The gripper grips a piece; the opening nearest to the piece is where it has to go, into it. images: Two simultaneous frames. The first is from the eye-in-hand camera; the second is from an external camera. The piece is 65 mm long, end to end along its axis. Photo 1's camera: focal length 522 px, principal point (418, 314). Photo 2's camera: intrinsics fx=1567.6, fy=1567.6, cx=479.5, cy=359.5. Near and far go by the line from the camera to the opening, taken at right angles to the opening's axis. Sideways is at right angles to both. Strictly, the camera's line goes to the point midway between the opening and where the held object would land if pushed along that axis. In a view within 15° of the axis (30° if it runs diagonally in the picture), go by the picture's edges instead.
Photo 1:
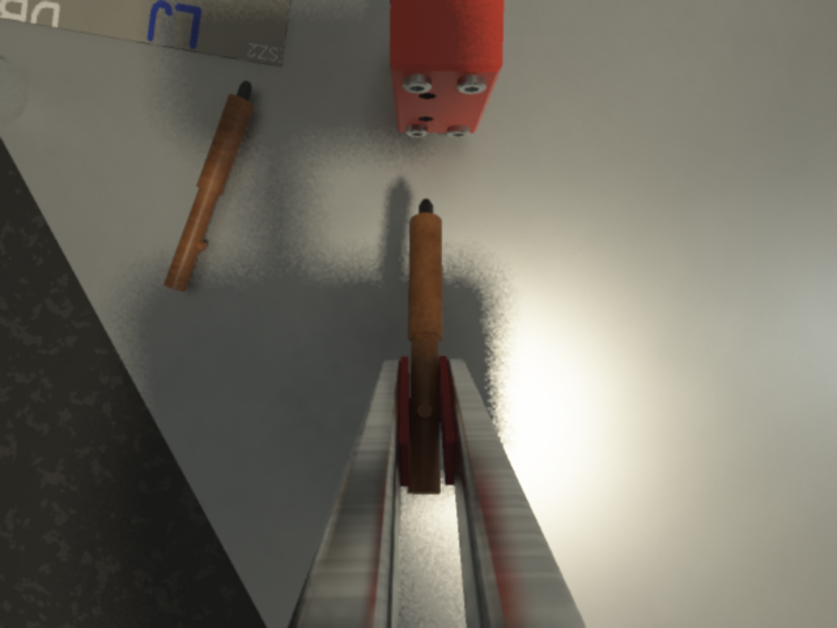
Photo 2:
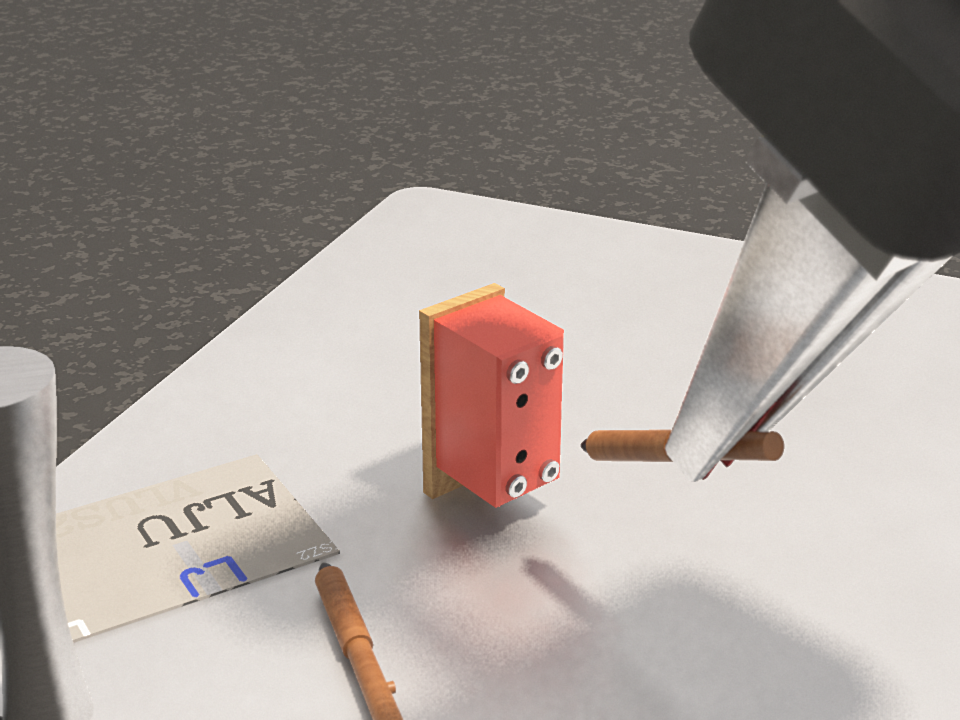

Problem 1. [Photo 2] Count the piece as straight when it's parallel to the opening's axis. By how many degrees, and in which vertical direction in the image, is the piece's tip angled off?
19° down

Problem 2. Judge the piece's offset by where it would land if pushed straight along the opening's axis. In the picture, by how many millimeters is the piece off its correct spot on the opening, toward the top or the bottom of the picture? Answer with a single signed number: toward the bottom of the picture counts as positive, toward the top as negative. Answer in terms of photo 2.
+1.5 mm

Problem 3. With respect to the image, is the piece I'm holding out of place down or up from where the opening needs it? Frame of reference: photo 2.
down

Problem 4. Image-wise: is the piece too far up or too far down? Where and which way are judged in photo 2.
Too far down

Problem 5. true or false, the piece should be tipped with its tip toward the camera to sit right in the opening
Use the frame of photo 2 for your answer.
true

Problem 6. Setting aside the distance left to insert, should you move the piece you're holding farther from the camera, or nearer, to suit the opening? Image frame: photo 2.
Nearer

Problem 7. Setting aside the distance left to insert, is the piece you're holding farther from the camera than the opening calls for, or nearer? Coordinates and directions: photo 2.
Farther

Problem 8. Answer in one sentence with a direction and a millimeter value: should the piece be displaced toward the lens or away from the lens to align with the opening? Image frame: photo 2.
It should be displaced 1.5 mm toward the lens.
